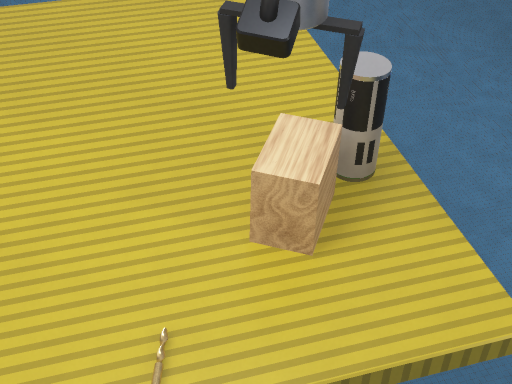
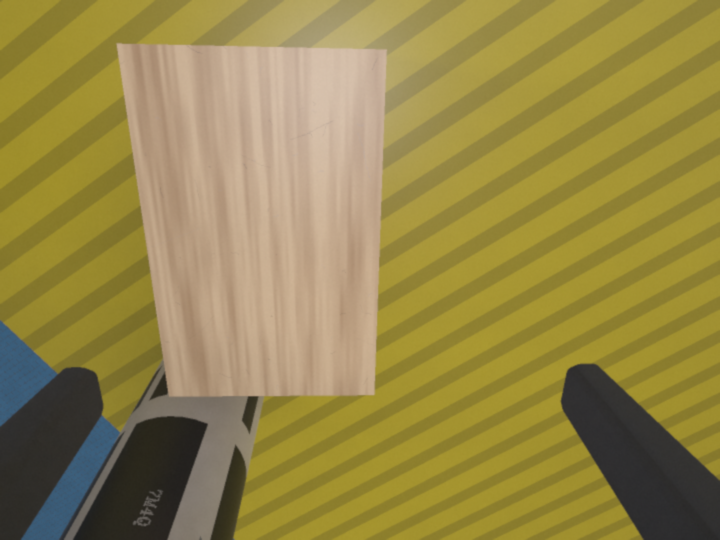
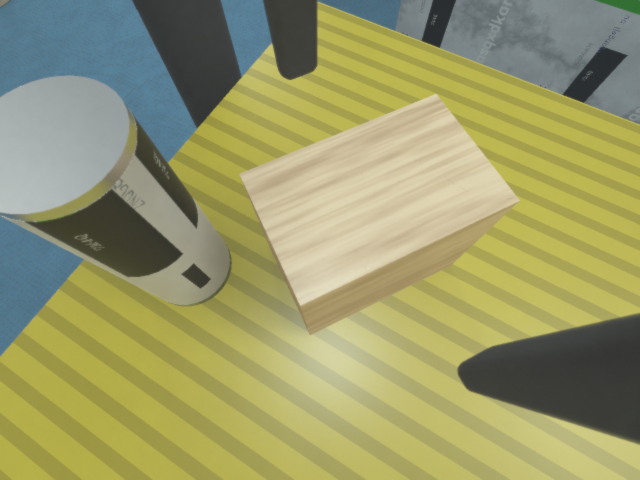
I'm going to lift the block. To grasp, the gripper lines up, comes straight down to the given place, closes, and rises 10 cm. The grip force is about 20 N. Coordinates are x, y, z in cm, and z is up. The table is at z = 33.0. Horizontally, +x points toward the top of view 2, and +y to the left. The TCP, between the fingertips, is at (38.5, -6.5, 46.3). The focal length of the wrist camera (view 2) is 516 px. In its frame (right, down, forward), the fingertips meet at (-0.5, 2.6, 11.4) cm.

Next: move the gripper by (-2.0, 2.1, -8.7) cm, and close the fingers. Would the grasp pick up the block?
Yes.

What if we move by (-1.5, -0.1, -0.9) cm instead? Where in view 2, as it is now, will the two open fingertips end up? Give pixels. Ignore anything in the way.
(130, 420) and (542, 415)

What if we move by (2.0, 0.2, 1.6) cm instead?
(30, 351) and (607, 347)

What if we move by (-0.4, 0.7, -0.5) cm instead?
(83, 394) and (525, 389)

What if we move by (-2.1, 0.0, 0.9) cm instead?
(101, 497) and (565, 489)

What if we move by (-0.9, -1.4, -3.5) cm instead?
(207, 342) and (557, 340)

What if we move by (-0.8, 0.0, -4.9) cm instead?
(172, 316) and (497, 315)

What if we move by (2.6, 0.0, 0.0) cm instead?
(74, 279) and (582, 279)
